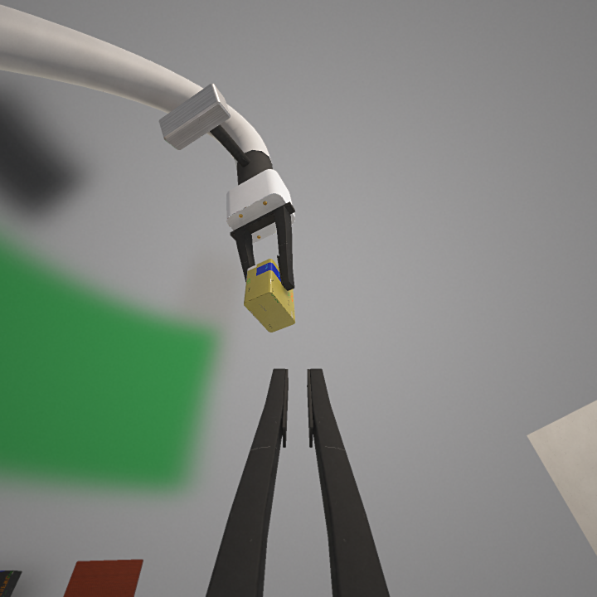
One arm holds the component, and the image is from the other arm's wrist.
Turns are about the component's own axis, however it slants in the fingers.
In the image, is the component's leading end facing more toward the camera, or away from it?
Toward
